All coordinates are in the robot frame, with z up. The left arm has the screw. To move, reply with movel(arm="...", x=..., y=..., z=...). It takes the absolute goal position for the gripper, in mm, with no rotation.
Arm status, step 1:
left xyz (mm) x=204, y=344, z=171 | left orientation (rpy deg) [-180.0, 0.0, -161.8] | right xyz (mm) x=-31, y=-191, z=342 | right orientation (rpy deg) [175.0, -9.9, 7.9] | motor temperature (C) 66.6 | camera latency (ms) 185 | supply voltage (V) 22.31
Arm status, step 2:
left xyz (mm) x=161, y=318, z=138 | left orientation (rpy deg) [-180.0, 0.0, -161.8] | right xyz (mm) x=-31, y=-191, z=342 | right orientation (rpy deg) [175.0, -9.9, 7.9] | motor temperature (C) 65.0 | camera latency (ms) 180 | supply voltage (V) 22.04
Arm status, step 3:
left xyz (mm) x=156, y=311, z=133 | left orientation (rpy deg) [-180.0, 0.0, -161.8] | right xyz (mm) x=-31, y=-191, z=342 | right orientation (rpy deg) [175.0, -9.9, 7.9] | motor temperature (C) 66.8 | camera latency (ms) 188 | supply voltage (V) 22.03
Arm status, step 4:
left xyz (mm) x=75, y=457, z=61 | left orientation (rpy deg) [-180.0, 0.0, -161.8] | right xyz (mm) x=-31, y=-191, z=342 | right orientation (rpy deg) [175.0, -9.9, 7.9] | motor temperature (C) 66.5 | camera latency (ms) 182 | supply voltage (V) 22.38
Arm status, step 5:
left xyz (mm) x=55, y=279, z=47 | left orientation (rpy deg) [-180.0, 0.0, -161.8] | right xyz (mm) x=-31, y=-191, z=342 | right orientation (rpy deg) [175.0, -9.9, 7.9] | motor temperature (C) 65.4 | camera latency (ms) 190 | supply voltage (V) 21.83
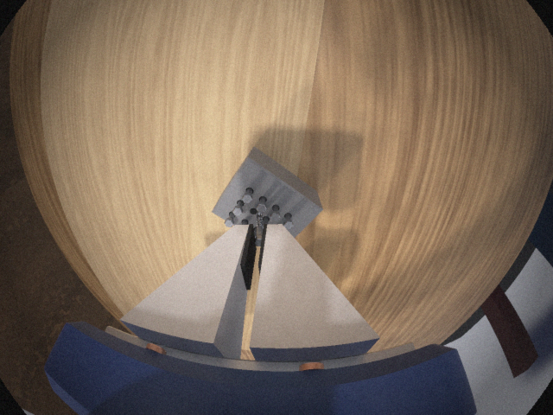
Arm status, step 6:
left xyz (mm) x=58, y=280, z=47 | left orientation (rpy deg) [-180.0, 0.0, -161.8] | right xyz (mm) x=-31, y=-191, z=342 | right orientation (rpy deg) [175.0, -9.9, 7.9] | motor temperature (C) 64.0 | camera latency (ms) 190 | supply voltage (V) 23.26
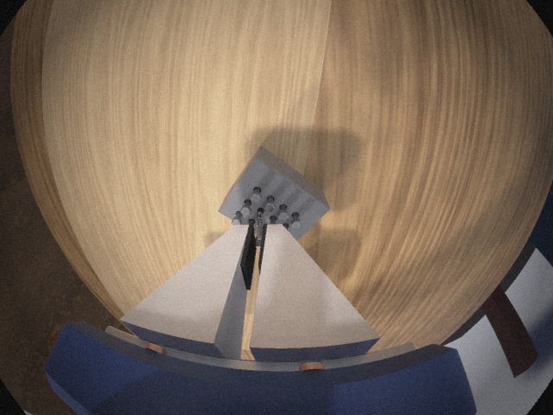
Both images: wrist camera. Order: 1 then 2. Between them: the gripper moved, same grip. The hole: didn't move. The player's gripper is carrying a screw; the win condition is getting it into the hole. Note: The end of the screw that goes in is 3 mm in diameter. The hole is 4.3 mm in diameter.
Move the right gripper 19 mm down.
movel(arm="right", x=-31, y=-191, z=323)

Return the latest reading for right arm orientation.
[175.0, -9.9, 7.9]
